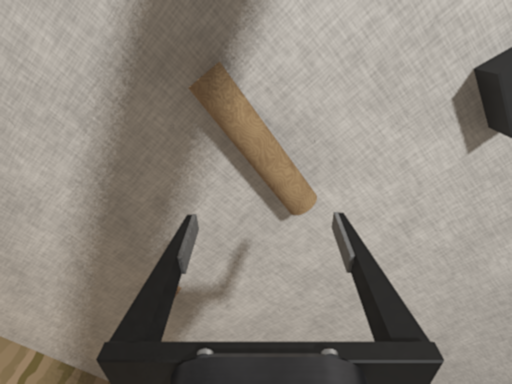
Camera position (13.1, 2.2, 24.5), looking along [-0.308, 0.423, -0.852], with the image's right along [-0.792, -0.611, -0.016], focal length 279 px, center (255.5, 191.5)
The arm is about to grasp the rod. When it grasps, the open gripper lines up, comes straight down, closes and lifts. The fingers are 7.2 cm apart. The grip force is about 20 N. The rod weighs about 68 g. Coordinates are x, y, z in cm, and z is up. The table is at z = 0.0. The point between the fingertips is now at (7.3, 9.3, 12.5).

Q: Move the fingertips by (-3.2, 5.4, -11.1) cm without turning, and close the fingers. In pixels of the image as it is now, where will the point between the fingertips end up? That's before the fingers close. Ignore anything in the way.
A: (254, 202)

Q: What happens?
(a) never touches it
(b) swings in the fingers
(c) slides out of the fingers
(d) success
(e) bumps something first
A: e

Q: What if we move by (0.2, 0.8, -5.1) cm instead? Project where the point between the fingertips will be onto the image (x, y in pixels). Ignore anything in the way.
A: (254, 182)

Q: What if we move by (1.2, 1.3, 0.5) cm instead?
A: (231, 229)

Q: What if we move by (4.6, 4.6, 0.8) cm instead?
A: (142, 240)

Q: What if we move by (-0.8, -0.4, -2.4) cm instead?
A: (278, 198)
